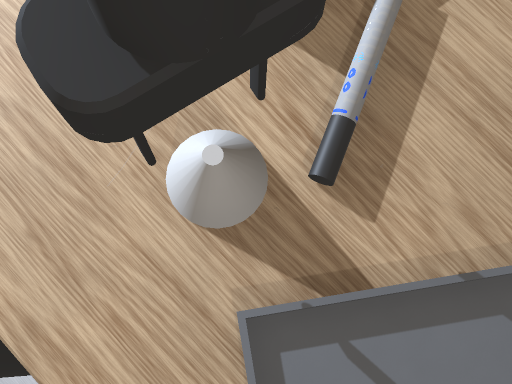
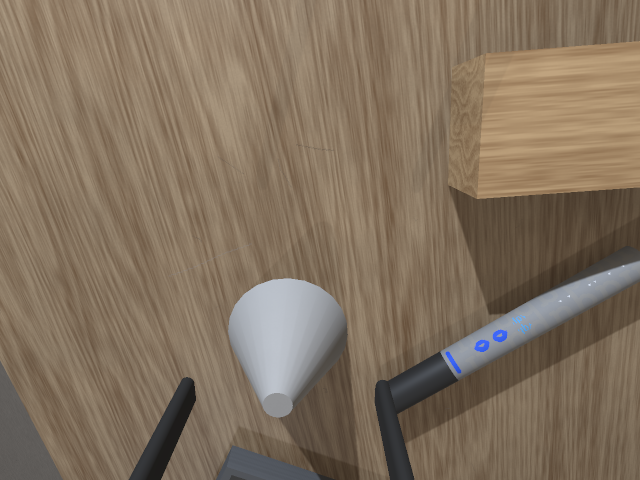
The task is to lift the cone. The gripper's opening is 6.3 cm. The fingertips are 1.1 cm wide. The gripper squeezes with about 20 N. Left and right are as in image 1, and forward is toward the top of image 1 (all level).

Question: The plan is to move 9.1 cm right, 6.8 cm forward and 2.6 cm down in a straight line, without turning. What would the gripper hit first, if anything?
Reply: Nothing
